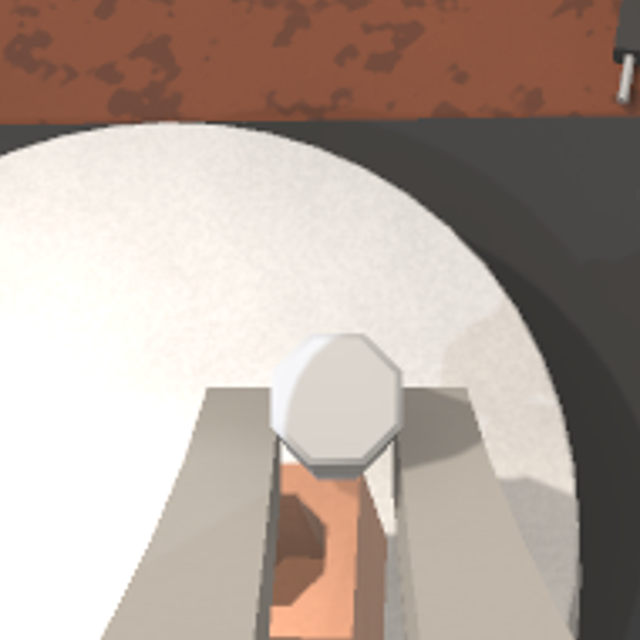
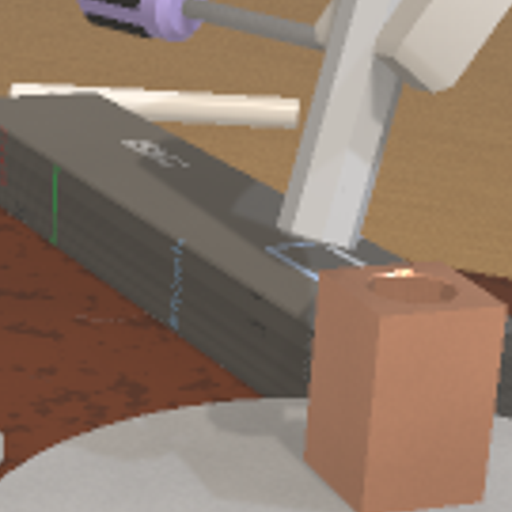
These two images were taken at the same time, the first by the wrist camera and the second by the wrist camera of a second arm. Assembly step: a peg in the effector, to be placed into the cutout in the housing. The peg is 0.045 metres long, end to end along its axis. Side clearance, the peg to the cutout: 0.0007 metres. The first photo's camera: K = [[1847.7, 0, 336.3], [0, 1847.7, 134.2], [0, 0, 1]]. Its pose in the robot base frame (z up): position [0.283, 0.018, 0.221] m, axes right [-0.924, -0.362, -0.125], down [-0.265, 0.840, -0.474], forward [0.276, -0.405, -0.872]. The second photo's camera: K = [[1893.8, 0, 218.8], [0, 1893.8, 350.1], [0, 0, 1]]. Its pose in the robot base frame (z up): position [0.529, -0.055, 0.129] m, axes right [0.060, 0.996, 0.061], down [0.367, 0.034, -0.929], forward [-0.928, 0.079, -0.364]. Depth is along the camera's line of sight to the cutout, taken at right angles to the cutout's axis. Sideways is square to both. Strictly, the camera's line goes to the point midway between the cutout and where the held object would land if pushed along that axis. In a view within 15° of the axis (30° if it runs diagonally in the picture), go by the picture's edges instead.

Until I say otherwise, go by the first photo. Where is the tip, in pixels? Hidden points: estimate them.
(336, 430)
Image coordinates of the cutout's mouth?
(269, 547)
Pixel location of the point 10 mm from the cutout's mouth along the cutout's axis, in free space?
(250, 515)
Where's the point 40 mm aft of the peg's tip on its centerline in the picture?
(336, 403)
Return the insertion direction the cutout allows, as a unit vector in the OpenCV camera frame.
[0.12, 0.47, 0.87]
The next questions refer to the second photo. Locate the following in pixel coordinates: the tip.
(315, 241)
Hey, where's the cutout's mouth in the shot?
(411, 287)
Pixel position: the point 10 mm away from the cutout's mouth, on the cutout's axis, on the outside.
(420, 204)
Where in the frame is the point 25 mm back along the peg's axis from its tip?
(375, 29)
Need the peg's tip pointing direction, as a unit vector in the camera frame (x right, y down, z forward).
[-0.27, 0.95, 0.13]
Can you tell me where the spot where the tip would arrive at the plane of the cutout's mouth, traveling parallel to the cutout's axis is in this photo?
(312, 275)
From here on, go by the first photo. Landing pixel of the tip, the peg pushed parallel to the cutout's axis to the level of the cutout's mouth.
(342, 445)
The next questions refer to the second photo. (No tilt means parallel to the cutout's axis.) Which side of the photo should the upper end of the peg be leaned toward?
The left.
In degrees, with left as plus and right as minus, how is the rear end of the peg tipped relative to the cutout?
-10.8°
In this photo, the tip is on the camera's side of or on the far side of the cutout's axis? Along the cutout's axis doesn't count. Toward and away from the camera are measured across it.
Far side
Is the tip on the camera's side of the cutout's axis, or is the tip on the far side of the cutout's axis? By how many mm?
Far side, 1.0 mm
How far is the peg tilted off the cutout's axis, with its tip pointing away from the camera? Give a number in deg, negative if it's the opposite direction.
-14.7
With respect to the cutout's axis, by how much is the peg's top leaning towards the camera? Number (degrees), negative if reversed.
-14.7
